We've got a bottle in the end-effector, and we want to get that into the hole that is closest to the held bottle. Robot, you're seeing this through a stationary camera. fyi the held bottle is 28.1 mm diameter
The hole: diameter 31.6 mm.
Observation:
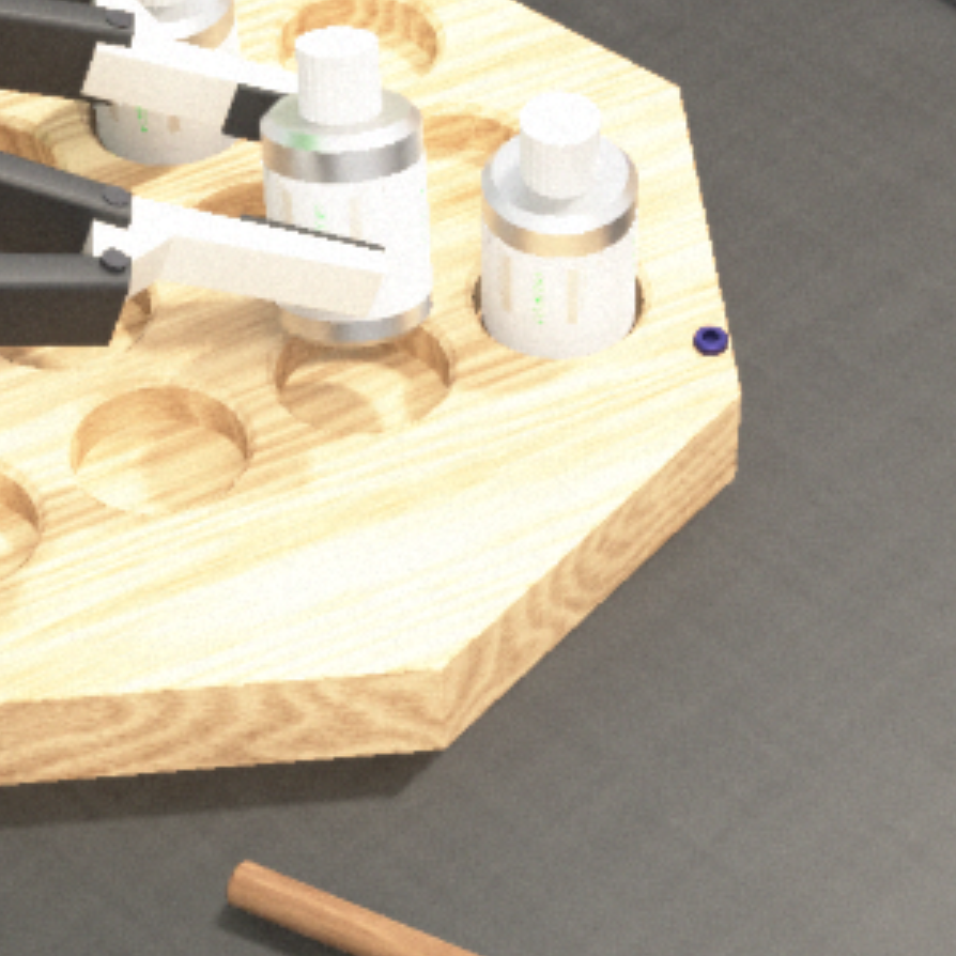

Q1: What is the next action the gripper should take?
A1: Tilt the bottle's top 19 degrees toward the camera, pivoting on its lower end. Then slide it straight in.
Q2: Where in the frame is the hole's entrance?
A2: [361, 366]
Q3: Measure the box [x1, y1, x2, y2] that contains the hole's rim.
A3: [274, 306, 449, 428]
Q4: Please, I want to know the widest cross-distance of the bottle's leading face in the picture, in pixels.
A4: 135 px
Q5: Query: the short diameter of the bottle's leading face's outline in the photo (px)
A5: 56 px
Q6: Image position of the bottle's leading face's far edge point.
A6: [353, 290]
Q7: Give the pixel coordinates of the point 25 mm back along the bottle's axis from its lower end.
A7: [345, 185]
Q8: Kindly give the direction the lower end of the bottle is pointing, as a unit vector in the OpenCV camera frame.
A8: [0.03, 0.83, 0.56]
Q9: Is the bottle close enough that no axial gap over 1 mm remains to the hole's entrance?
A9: No
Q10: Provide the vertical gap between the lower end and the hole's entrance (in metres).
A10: 0.011 m
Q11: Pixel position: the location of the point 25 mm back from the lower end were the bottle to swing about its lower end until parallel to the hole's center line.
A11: [348, 211]
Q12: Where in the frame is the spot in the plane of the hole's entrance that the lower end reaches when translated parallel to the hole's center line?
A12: [356, 363]
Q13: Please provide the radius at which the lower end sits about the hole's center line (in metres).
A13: 0.001 m
